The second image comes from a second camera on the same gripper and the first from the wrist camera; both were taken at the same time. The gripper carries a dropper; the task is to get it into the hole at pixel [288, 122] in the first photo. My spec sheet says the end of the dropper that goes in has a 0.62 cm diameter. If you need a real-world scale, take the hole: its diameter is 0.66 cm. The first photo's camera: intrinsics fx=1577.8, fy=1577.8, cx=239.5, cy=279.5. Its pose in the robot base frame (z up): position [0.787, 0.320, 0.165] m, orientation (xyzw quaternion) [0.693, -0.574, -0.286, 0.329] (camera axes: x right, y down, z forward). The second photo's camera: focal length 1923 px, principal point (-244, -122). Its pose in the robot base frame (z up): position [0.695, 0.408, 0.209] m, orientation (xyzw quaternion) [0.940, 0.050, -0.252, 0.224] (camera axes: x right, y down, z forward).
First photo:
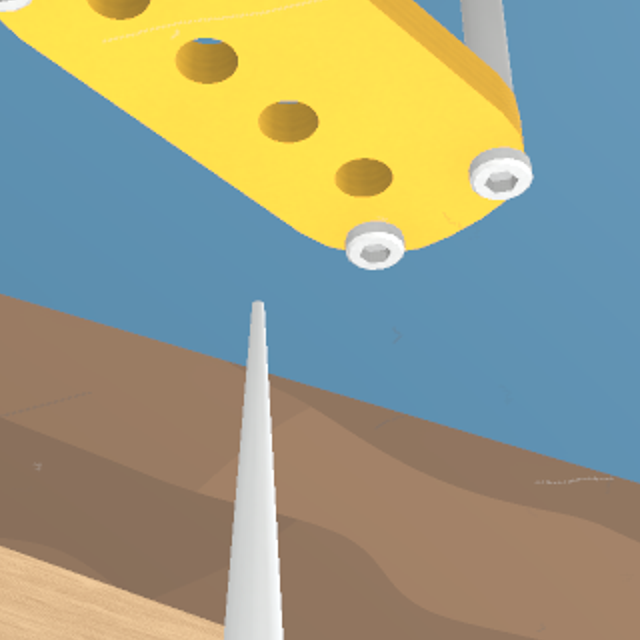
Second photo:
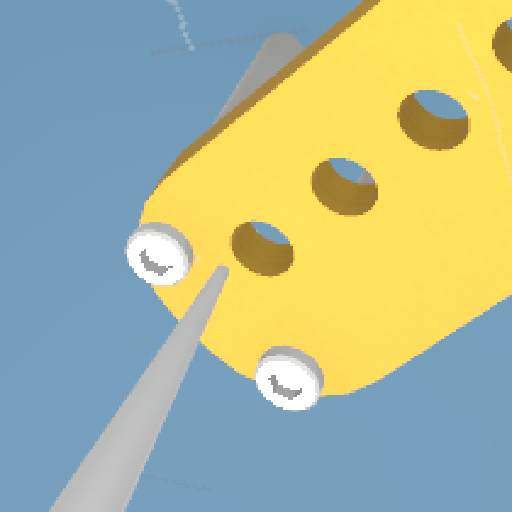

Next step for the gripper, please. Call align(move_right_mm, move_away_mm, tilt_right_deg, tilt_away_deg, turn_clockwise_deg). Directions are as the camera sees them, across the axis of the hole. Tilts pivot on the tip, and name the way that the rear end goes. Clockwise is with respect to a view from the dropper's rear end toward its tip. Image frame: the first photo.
align(3.1, -5.3, 0, 0, 0)
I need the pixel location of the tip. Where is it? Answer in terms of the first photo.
(258, 304)
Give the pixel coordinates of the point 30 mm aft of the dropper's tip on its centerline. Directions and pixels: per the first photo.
(254, 566)
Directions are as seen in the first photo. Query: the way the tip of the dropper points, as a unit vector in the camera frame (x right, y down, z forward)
[0.02, -0.79, 0.62]
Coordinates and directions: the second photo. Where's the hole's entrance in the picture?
(344, 187)
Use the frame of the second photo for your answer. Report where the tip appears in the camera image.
(223, 270)
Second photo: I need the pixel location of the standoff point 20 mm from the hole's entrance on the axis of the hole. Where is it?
(286, 301)
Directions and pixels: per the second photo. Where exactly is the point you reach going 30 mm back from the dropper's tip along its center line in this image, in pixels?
(106, 479)
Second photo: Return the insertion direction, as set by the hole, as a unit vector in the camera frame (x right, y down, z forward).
[0.50, -0.40, 0.77]
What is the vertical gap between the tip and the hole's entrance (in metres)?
0.021 m
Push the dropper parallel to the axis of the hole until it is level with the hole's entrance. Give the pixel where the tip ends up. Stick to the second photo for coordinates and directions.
(287, 154)
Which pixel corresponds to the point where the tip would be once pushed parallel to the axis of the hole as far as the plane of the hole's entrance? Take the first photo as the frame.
(260, 155)
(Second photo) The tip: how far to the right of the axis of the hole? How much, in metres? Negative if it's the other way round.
-0.006
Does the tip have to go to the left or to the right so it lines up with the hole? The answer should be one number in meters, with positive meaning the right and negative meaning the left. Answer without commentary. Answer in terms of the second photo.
0.006
